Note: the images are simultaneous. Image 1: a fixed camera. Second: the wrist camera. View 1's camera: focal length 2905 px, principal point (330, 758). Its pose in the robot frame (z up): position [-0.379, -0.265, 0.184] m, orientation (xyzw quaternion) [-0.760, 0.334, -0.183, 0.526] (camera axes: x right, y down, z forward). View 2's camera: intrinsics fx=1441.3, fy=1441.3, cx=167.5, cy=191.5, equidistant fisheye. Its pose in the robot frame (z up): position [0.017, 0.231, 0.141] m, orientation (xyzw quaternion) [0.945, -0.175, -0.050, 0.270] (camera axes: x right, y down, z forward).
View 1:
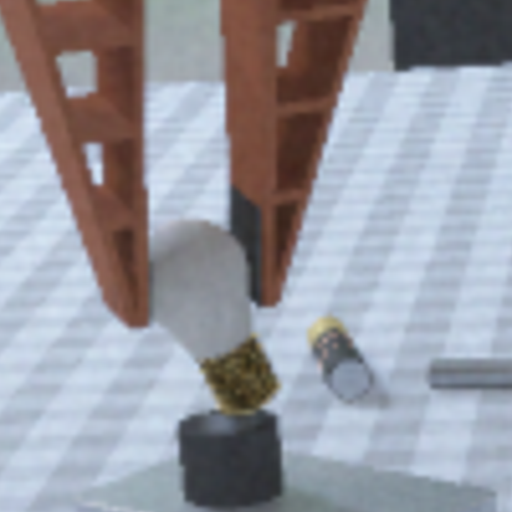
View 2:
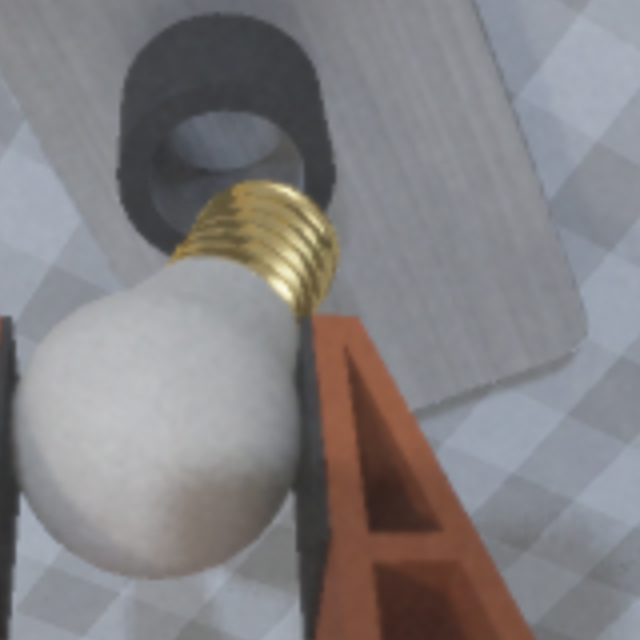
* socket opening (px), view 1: (227, 422)
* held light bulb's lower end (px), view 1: (251, 399)
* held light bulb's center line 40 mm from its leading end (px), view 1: (166, 226)
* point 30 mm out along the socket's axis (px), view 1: (214, 275)
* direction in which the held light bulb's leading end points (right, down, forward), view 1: [0.40, 0.78, 0.48]
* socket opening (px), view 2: (226, 179)
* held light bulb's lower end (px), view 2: (271, 241)
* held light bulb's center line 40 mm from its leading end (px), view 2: (97, 528)
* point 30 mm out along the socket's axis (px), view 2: (239, 382)
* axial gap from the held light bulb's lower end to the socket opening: 4.8 mm
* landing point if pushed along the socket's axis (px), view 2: (268, 213)
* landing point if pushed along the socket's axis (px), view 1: (253, 422)
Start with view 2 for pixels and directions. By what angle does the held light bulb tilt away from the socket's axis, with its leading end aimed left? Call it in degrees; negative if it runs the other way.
-21
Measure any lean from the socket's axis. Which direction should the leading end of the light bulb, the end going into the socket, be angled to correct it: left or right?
left
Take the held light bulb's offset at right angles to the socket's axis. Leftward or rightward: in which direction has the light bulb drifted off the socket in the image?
Rightward
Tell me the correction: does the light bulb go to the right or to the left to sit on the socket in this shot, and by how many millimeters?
To the left, 3.7 millimeters
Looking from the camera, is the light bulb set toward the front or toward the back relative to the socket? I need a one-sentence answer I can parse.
It is set toward the back.
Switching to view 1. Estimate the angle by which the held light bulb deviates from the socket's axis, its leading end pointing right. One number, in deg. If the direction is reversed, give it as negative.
20
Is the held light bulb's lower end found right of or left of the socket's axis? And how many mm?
right, 5.2 mm
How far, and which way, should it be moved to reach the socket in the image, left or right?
5.2 mm left
